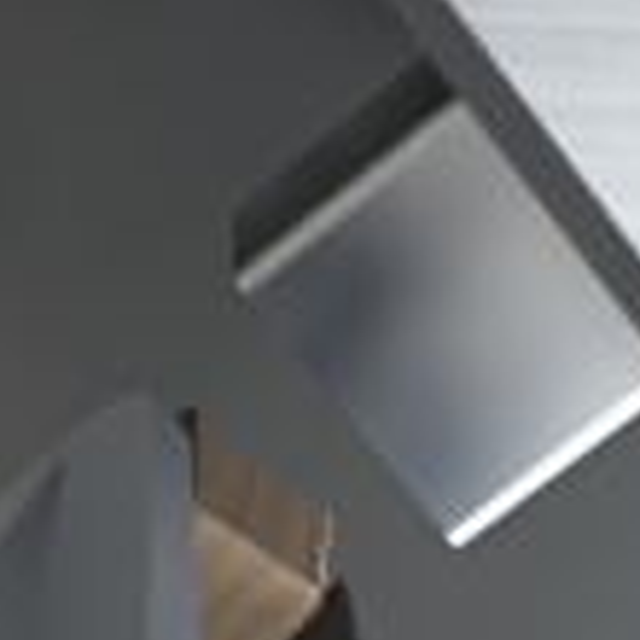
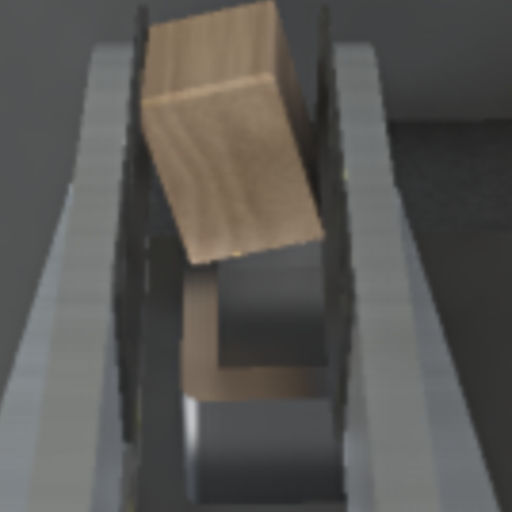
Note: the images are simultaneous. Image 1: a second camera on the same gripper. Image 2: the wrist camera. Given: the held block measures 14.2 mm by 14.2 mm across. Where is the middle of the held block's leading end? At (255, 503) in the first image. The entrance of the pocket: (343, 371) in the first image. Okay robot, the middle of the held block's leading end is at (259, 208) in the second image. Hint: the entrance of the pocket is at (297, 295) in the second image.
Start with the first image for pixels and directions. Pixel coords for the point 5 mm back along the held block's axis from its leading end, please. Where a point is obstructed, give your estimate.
(218, 548)
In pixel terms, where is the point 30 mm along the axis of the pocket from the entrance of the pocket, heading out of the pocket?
(39, 610)
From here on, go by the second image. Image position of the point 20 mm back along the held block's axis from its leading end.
(209, 58)
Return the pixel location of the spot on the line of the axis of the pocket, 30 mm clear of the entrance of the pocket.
(304, 101)
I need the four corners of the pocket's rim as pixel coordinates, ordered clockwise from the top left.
(216, 231), (369, 229), (386, 365), (217, 368)
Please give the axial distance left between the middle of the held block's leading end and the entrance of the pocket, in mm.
12 mm
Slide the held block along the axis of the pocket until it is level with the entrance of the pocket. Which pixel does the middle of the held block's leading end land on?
(258, 281)
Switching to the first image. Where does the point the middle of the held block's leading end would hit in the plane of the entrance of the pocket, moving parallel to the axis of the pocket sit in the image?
(377, 407)
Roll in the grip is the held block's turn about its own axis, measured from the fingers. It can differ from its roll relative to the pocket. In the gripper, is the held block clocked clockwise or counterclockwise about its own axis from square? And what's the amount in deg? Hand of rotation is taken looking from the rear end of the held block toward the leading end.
Clockwise, 1.2°
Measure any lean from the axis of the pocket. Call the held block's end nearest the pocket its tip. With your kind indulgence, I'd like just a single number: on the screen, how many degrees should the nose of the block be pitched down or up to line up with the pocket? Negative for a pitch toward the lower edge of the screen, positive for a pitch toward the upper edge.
-12.4°
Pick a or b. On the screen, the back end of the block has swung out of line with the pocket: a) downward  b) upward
a
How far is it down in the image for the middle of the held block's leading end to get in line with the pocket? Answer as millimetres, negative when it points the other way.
-4
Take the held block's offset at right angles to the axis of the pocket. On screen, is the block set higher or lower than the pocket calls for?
lower
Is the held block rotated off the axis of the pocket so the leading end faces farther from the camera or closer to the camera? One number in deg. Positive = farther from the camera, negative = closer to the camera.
-12.9
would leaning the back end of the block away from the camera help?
no
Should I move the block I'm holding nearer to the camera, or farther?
I should move it nearer.
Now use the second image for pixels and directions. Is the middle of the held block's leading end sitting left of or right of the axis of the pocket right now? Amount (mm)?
Left, 4 mm
